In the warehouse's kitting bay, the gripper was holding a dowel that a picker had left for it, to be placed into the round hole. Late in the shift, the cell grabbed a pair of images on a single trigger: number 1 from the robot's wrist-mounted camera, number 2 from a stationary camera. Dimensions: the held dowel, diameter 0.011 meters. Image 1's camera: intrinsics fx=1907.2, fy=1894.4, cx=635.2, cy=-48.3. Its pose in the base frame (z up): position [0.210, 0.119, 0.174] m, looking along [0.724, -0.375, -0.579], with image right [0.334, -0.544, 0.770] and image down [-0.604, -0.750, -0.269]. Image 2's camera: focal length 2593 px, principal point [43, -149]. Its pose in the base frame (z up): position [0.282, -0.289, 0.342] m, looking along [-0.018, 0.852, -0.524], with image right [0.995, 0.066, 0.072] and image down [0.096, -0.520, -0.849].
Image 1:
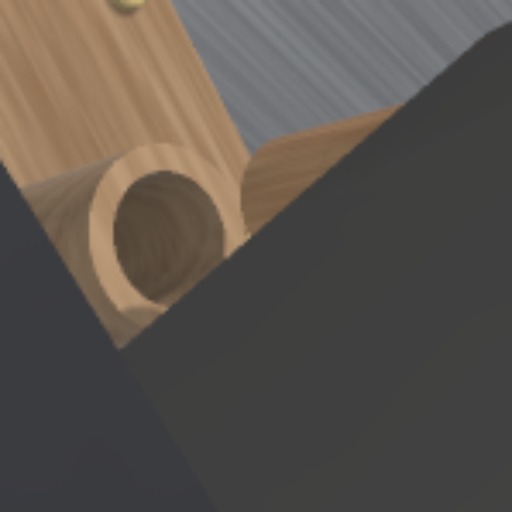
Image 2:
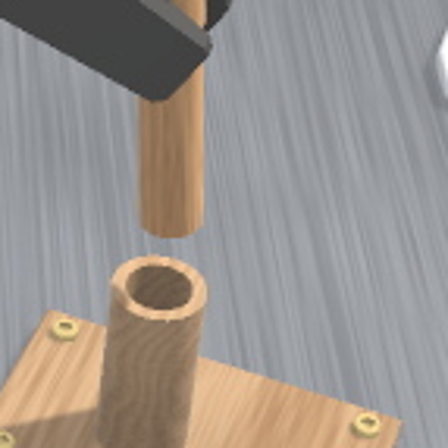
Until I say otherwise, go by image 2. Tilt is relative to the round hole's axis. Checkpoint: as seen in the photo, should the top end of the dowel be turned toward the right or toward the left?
right
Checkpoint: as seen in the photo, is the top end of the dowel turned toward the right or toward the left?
left
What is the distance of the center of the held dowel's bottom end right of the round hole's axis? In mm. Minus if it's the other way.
0
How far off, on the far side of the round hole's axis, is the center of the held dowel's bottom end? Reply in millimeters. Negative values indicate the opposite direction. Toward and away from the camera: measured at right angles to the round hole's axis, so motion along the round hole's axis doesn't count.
0
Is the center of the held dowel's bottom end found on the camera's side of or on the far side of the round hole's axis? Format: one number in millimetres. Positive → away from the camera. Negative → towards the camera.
0
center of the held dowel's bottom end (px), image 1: [296, 201]
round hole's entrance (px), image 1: [170, 238]
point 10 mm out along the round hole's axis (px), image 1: [246, 217]
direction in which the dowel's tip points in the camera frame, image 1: [-0.72, 0.23, 0.66]
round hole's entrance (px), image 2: [159, 287]
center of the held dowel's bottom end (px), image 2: [170, 218]
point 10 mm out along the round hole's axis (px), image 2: [164, 243]
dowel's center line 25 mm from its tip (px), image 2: [170, 99]
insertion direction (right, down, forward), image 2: [-0.07, 0.85, 0.52]
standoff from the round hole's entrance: 16 mm
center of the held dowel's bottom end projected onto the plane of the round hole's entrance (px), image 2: [161, 288]
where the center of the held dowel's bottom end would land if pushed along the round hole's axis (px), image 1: [174, 236]
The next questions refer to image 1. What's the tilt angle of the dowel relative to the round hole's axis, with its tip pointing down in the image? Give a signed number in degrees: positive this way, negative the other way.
-1.8
